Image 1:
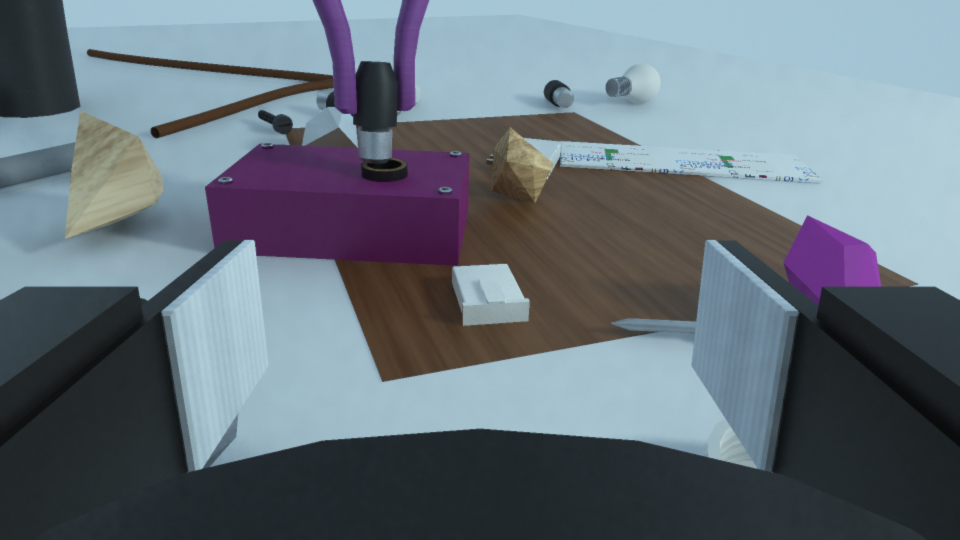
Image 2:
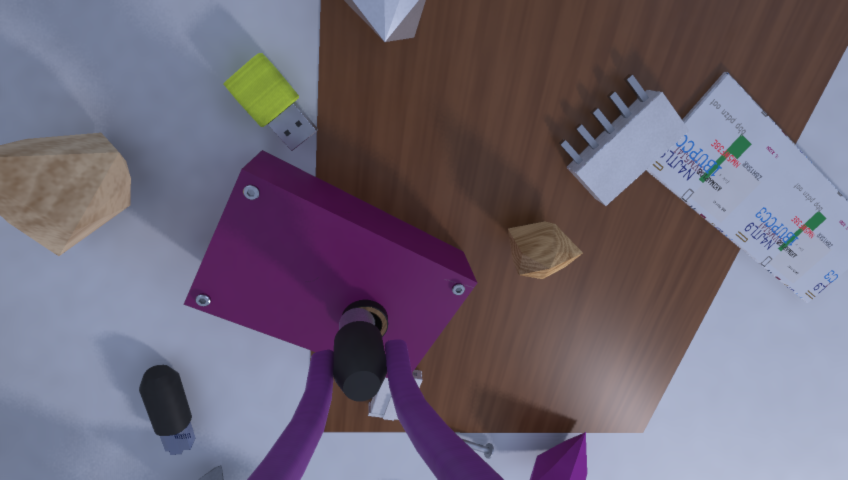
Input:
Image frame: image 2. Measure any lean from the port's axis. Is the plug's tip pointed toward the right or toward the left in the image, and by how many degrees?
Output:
Toward the left, 4°

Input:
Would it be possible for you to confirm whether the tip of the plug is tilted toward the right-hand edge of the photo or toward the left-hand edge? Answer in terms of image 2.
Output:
It is tilted toward the left-hand edge.

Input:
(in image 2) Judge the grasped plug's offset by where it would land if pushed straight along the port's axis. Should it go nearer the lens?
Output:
No

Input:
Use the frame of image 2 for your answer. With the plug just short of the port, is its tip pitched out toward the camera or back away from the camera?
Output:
Back away from the camera

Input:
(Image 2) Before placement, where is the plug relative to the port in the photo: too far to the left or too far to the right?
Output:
It's too far to the left.

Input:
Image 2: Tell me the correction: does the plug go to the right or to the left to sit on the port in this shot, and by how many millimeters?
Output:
To the right, 3 millimeters

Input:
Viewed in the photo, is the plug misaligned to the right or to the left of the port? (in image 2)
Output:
Left
